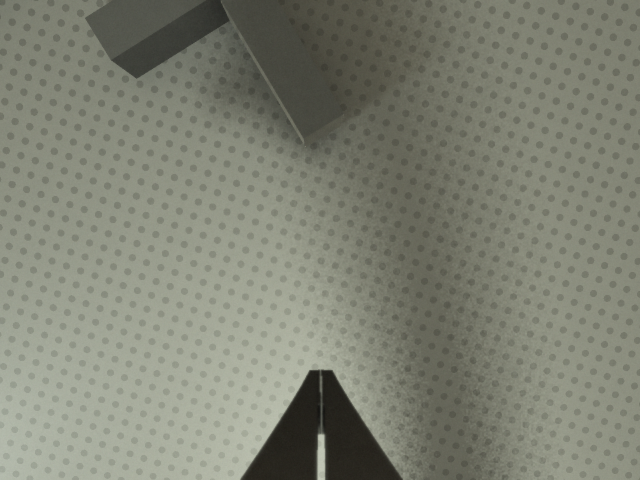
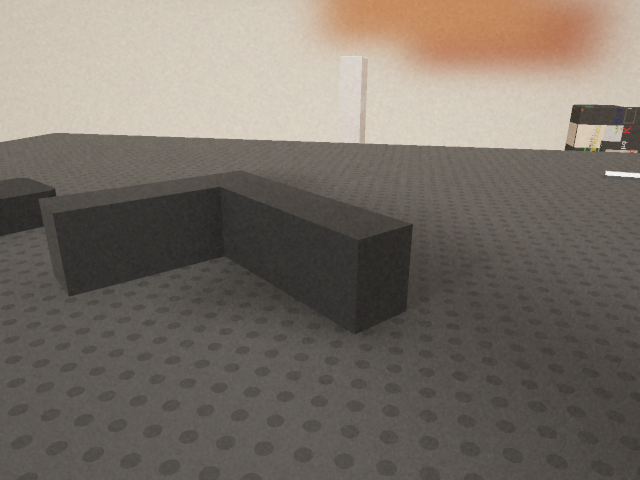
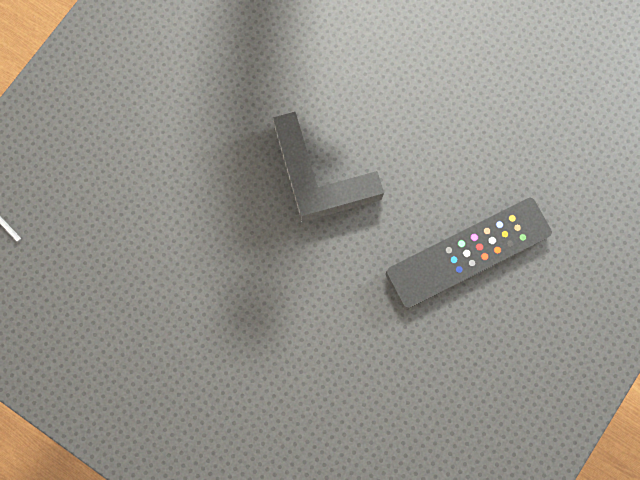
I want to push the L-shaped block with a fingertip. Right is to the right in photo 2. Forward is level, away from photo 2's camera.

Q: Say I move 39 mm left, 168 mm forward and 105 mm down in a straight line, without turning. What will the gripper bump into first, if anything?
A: The L-shaped block
